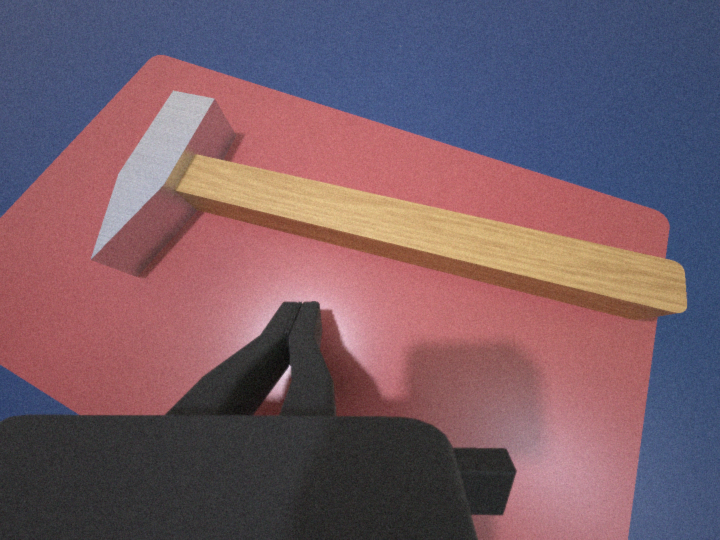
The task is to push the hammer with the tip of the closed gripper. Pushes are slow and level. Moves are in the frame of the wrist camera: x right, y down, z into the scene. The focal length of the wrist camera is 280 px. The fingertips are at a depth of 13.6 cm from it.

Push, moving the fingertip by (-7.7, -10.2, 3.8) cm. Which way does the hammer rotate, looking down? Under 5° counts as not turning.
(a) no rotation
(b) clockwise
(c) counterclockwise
c
